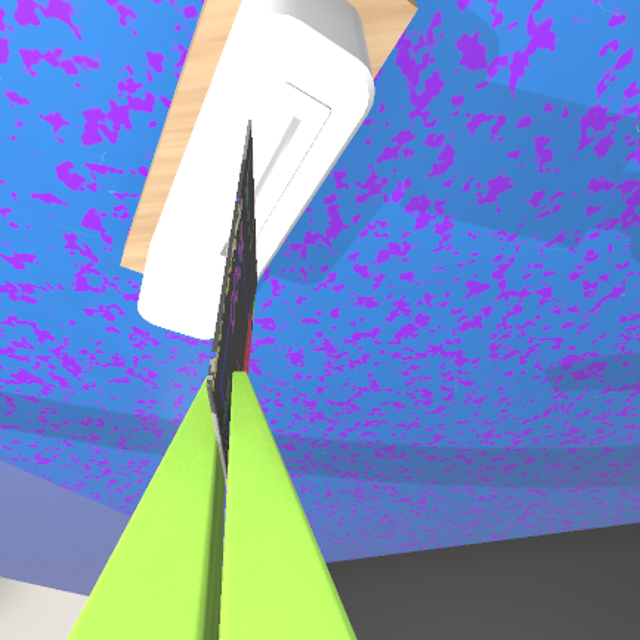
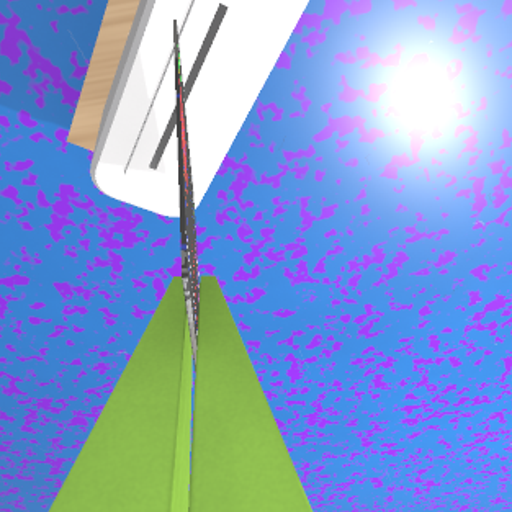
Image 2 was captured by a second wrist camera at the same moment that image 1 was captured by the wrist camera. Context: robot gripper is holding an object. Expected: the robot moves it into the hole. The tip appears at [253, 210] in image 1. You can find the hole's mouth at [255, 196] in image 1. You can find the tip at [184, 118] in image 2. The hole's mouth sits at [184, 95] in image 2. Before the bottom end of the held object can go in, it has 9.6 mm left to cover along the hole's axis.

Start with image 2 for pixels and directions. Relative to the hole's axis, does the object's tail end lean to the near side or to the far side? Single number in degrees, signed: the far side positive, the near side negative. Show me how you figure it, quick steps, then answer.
If it were straight, the object would be seen about 30° from end-on
It's seen about 32° from end-on
Its tail end leans 32 - 30 = 2° to the far side, so its tip points to the near side
=> 2
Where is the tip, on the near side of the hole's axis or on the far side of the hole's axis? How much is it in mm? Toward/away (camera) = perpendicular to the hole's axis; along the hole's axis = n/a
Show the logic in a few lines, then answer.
Image 2: tip at [184, 118], hole at [184, 95]
Image 1: tip at [253, 210], hole at [255, 196]
Let g be the gap along the axis, d the offset away from image 2's camera, and s the offset to the right in image 2
s ≈ 0.4 mm
In image 2 it looks 6.0 mm out along the axis: 0.46 g + 0.89 d = 6.0
In image 1 it looks 4.2 mm out along the axis: 0.58 g - 0.81 d - 0.05 s = 4.2
Solving: g = 9.7 mm, d = 1.7 mm
=> 1.7 mm to the far side
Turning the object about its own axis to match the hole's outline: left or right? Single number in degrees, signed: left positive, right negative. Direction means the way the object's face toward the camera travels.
-27
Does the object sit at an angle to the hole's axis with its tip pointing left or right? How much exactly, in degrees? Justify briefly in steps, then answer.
Tip at [184, 118]
50 mm back along its center line: [191, 241]
If it were straight, that would be at [180, 235]
The difference has a component of 11.0 px right
At about 4.48 px/mm, that's 11.0 / 4.48 = 2.5 mm
Its tail end leans asin(2.5 / 50) = 3° that way, so its tip points left
=> 3° left
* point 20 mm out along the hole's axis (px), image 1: [253, 238]
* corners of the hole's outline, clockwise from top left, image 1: [293, 116], [301, 120], [225, 257], [219, 254]
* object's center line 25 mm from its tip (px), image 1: [246, 265]
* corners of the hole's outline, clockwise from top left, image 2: [220, 2], [228, 7], [155, 170], [148, 167]
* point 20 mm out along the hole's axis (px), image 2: [182, 132]
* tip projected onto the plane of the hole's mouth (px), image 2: [185, 101]
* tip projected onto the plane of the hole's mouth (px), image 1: [254, 191]
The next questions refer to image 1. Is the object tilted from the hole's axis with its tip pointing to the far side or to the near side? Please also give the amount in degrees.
2° to the far side
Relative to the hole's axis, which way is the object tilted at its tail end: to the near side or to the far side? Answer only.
near side
